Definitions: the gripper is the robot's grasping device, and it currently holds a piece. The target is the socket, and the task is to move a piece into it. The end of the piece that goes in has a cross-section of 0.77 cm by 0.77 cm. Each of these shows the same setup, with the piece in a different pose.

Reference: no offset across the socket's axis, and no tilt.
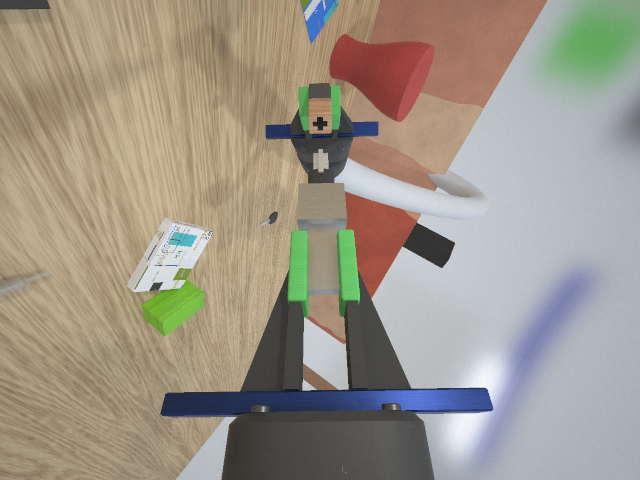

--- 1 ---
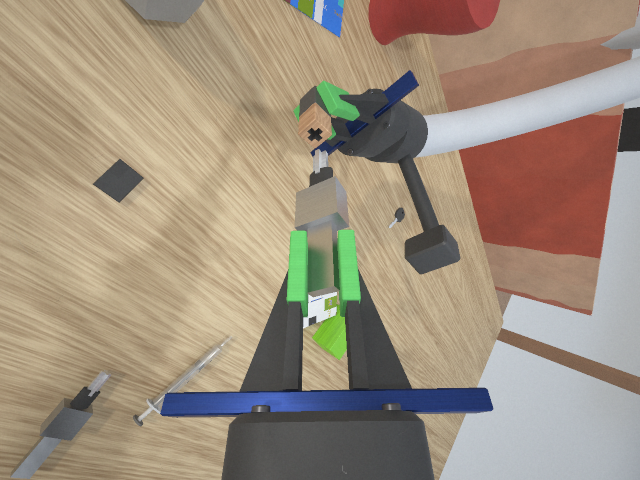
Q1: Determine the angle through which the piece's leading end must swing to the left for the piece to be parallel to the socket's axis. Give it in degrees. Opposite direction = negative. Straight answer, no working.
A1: 0.0

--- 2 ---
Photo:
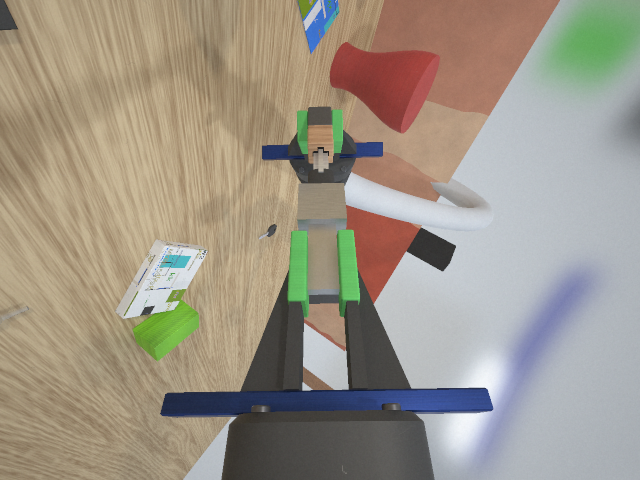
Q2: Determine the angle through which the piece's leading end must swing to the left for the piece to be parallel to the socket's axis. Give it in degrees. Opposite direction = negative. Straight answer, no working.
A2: 0.0

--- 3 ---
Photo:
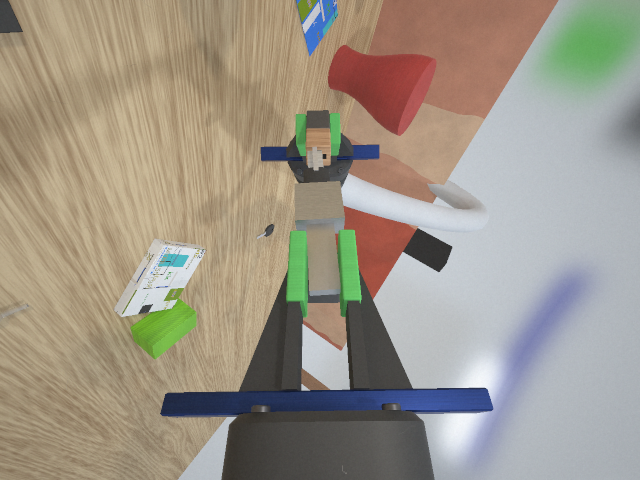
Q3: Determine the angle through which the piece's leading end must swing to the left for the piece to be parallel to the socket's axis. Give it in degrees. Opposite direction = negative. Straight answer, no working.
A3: -2.8

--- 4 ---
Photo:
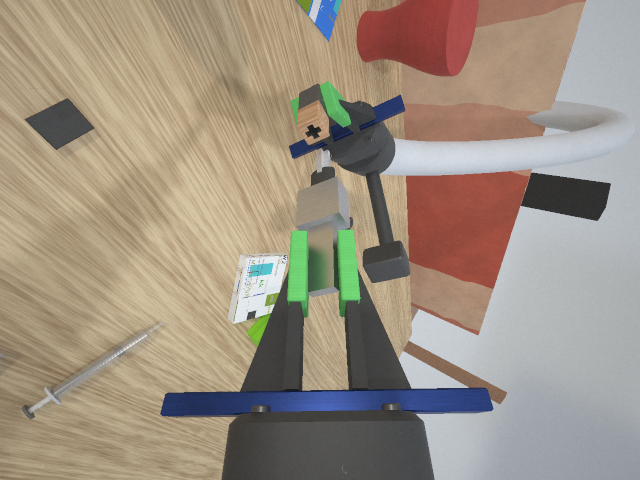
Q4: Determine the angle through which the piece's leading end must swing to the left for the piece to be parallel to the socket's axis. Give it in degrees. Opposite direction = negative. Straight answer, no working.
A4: 0.5

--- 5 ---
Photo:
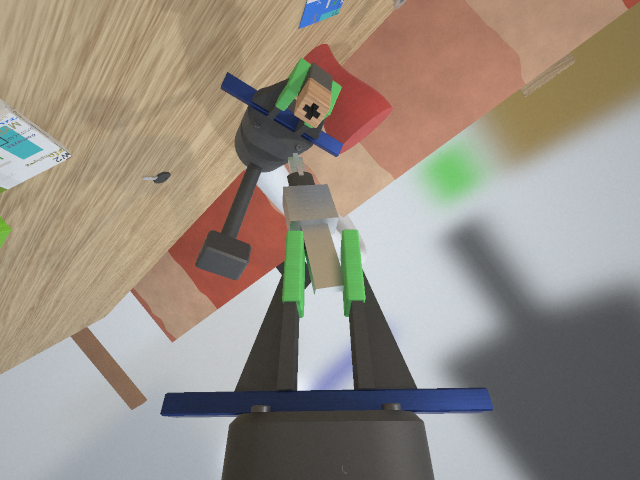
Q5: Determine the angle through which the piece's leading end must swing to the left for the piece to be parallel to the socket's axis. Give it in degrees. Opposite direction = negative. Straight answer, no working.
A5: -16.1

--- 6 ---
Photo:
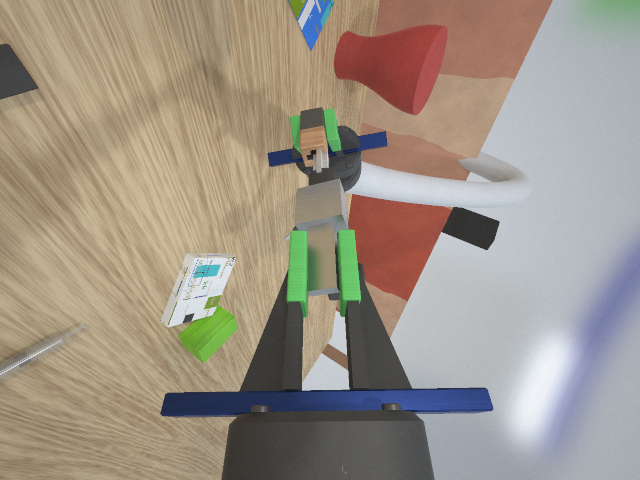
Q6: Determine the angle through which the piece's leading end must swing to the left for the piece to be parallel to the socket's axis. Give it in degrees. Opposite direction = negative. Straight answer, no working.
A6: 1.3
